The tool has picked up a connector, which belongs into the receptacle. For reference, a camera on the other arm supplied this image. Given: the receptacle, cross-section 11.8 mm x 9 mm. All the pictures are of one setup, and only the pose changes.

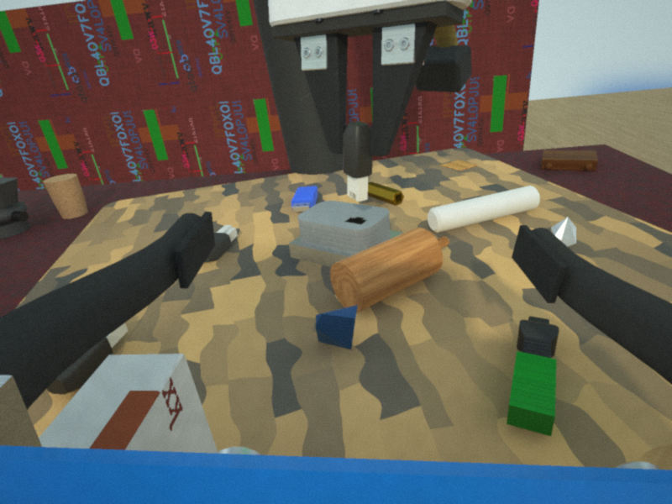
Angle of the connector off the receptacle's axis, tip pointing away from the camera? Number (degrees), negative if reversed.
3
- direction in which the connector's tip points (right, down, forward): [0.01, 0.86, 0.50]

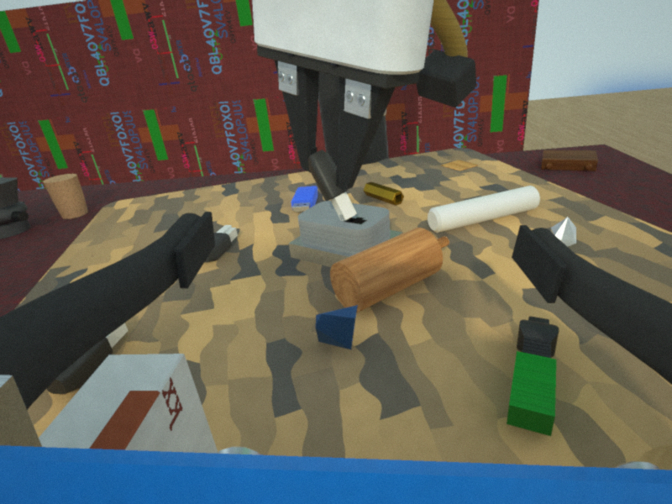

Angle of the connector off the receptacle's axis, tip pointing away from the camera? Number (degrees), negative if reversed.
-18
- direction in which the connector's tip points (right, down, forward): [0.46, 0.88, 0.13]

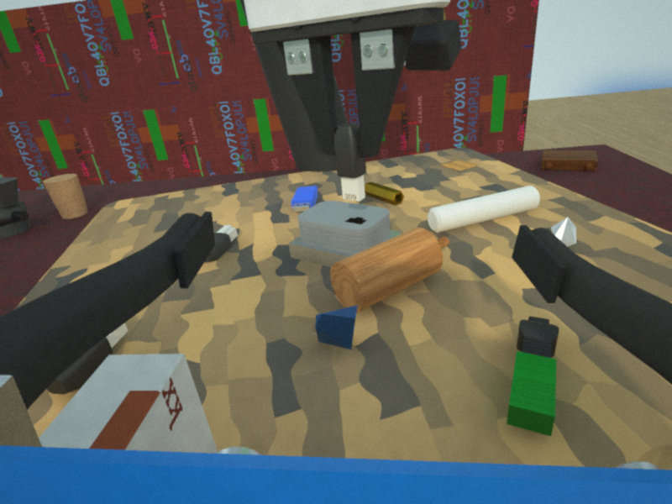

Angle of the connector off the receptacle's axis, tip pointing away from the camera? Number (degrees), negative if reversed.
0
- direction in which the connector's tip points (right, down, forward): [0.10, 0.89, 0.45]

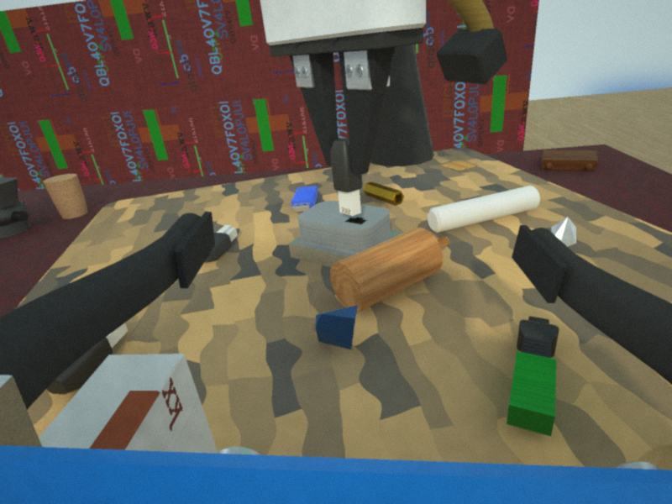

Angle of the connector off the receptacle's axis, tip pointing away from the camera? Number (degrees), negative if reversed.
-3
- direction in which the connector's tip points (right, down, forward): [0.09, 0.91, 0.40]

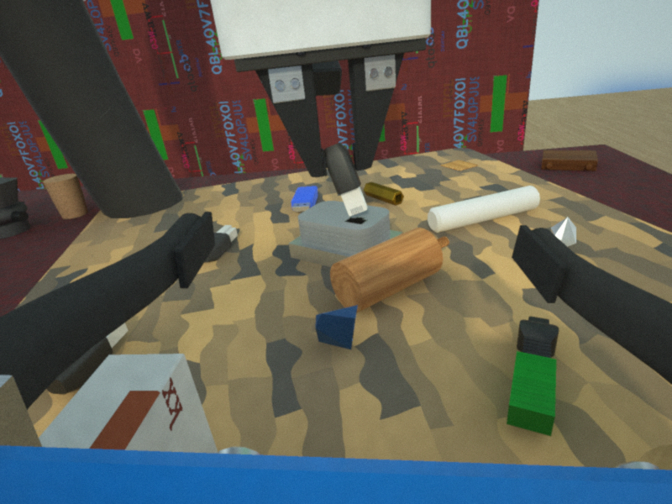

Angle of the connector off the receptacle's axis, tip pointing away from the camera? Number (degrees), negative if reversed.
-11
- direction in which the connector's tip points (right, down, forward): [0.37, 0.90, 0.24]

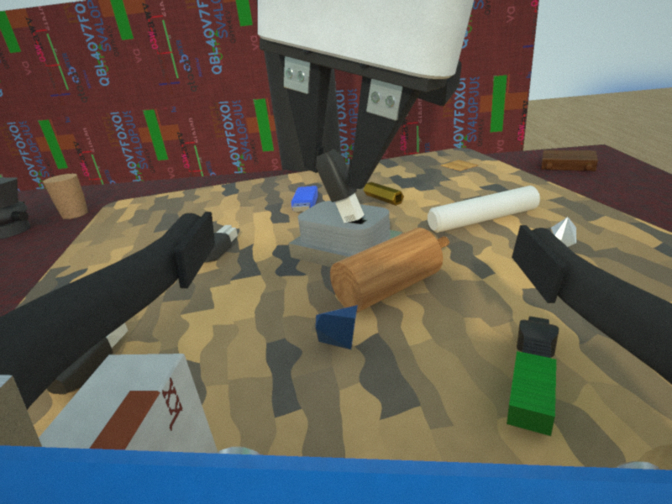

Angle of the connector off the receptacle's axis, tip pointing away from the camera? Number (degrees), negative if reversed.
-10
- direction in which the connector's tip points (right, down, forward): [0.40, 0.88, 0.26]

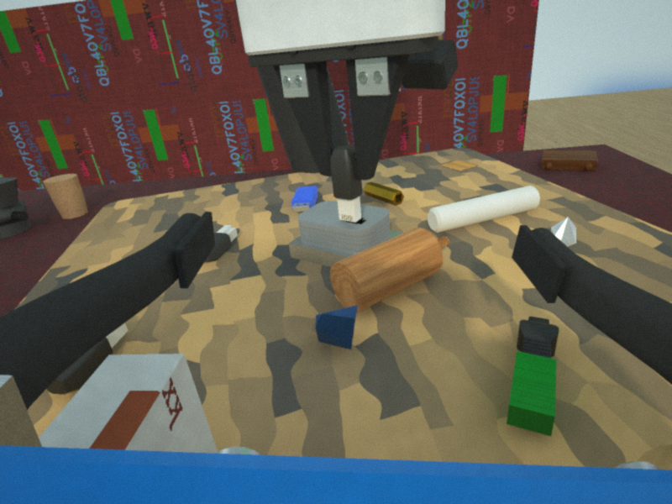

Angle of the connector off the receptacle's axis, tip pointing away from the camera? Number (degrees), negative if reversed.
0
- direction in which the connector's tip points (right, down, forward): [0.10, 0.89, 0.45]

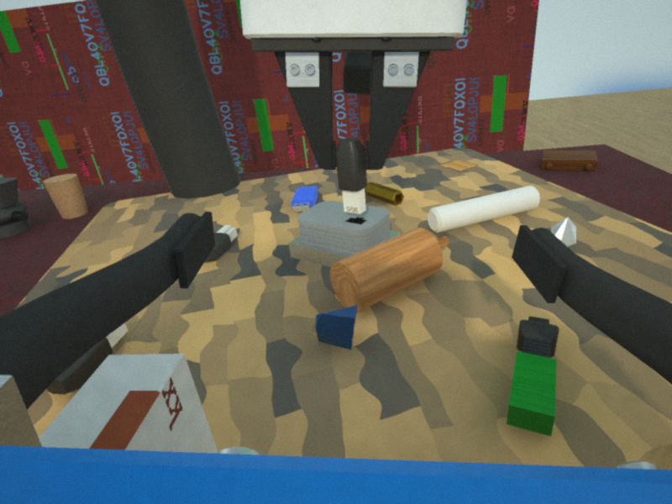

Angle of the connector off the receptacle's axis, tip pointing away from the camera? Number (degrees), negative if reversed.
0
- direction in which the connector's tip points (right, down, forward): [0.10, 0.89, 0.45]
